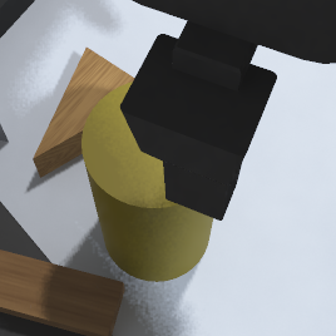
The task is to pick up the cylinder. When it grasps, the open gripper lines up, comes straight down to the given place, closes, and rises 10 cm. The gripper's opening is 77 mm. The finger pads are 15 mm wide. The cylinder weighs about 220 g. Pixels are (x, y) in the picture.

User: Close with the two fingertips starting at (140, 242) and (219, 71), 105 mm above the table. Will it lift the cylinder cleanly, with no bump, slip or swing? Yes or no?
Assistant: No
